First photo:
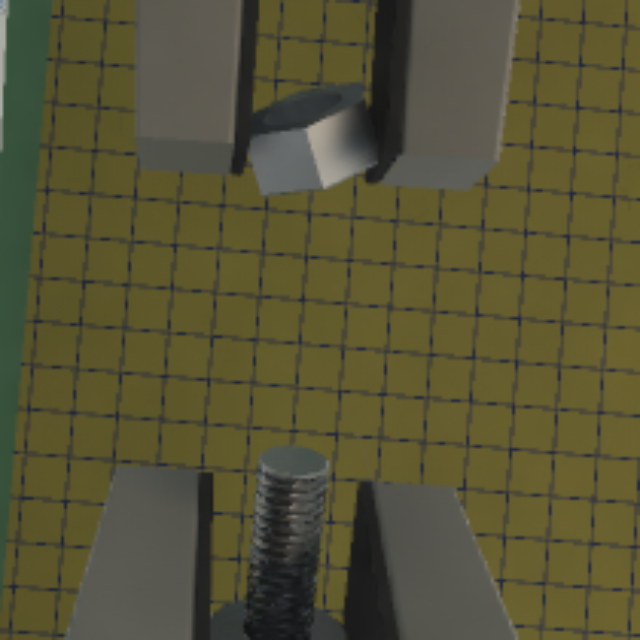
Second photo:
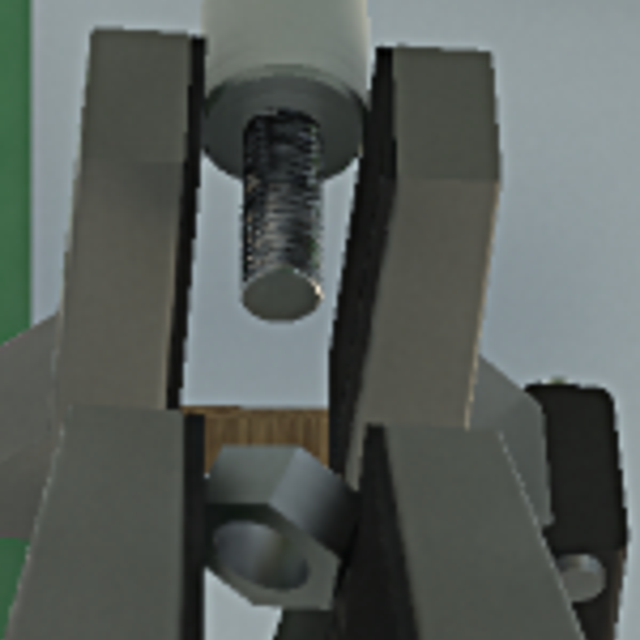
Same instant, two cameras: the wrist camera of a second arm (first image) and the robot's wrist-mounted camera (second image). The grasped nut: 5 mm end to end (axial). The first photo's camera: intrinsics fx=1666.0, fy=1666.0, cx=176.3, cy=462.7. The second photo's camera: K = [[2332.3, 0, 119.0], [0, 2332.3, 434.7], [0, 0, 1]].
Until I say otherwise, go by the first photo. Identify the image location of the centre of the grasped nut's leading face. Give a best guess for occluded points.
(320, 169)

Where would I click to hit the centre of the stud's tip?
(294, 460)

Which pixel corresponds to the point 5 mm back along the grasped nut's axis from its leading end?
(303, 109)

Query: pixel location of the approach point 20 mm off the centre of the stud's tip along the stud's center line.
(317, 223)

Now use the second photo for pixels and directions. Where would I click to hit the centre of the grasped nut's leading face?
(292, 496)

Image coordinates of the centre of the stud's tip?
(280, 297)

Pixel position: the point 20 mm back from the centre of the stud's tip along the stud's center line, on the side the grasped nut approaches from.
(278, 526)

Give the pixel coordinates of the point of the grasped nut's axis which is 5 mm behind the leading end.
(262, 555)

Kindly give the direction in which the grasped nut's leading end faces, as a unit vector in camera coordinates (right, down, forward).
[0.41, -0.72, 0.56]

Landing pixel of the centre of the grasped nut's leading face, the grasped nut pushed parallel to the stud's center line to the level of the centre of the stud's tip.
(293, 235)

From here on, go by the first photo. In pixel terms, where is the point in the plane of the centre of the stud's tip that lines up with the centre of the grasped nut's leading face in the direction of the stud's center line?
(295, 426)

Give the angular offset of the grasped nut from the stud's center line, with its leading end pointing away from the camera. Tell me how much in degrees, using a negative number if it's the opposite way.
2

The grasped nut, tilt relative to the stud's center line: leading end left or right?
Right

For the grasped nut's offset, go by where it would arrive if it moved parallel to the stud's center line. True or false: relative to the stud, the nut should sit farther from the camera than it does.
False

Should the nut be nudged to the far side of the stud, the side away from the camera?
No

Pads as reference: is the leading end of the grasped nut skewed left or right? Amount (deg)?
21° right

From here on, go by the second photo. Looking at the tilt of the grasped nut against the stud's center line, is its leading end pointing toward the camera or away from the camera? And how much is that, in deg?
1° away

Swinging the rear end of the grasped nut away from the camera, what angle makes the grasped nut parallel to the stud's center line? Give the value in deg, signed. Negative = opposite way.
1
